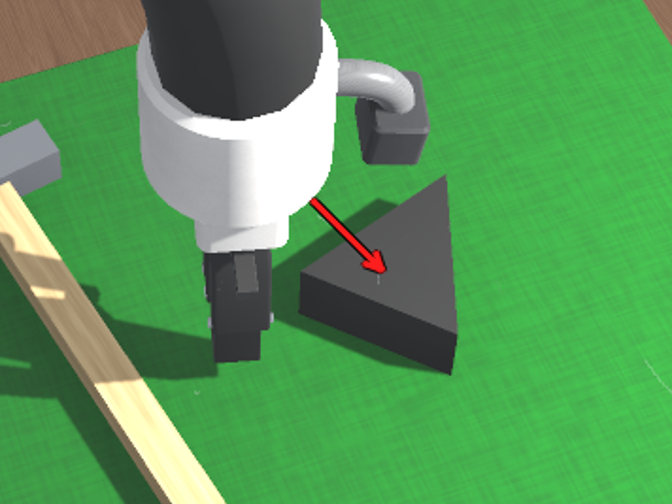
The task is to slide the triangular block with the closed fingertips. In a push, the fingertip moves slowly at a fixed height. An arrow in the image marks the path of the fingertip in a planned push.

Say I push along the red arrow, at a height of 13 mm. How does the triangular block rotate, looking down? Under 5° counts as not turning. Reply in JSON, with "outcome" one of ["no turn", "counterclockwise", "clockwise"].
{"outcome": "no turn"}
